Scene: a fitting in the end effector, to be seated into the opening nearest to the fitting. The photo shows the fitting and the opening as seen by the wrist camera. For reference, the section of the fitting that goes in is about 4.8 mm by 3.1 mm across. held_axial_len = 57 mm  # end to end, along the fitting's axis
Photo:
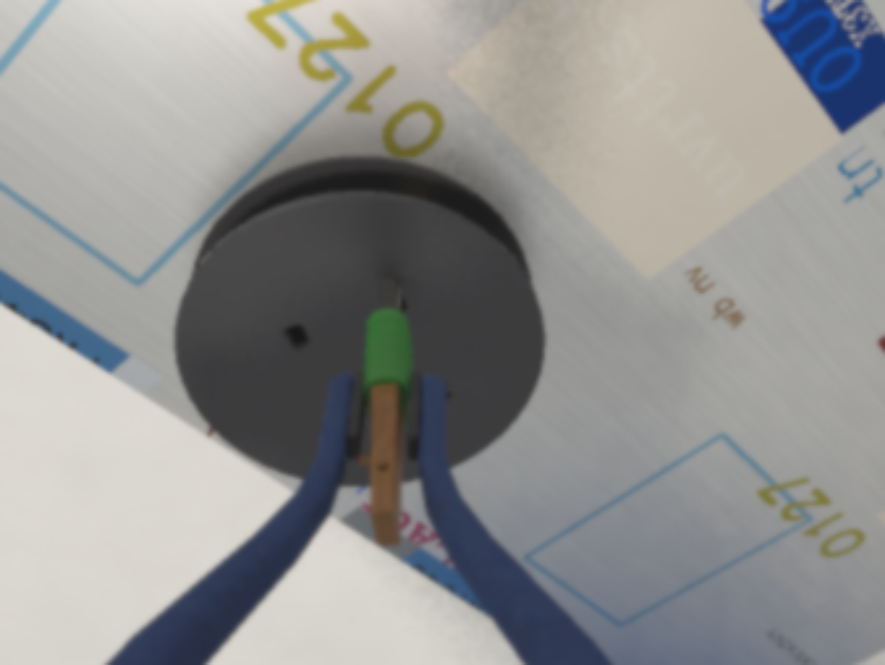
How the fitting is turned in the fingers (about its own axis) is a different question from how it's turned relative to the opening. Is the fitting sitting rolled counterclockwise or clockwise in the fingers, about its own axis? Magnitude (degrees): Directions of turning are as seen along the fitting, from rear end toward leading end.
Unclear from this view: probably between 18° clockwise and 13° counterclockwise. I'd look again from closer, or from another side.
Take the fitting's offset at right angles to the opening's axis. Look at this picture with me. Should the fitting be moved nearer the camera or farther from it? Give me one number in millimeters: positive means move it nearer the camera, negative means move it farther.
-3 mm
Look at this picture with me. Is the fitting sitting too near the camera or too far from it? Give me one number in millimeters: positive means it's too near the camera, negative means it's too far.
+3 mm
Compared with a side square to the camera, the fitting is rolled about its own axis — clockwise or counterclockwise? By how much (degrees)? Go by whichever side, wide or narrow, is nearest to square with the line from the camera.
Unclear from this view: somewhere between 6° clockwise and 25° counterclockwise. A closer look or another angle would help.
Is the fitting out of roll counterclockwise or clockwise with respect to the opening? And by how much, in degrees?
Hard to tell from this view: probably between 30° clockwise and 1° counterclockwise. A closer look or another angle would help.
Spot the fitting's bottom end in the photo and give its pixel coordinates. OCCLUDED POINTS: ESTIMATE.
[390, 288]
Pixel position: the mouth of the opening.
[394, 302]
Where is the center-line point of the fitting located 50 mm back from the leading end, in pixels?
[386, 488]
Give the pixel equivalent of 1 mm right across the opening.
5.1
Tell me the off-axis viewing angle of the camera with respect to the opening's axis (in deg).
35°
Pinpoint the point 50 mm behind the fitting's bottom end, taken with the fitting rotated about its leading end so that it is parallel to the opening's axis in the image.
[395, 486]
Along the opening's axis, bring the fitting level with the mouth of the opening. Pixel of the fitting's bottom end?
[390, 287]
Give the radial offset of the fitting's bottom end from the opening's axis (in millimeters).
3 mm
